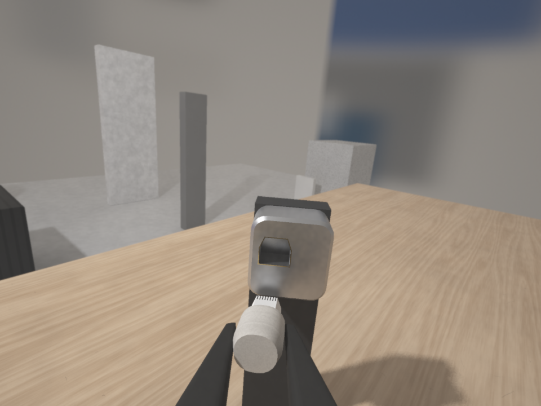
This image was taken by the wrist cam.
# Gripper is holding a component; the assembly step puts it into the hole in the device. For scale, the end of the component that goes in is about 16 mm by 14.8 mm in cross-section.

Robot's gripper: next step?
Swing the component's tail end 4 deg right and 6 deg away from the camera, pivoting on its tip. Roll it 2 deg clockwise, as seen from its tail end. Move the component 1.6 mm right and 31.4 mm towards the camera. Then guide it straight in.

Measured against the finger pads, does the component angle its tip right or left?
right
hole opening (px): (275, 252)
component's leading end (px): (266, 309)
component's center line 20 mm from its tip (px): (261, 330)
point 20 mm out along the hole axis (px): (273, 270)
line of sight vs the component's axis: 30 deg
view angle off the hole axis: 25 deg
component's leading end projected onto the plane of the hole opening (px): (267, 302)
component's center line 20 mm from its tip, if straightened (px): (263, 335)
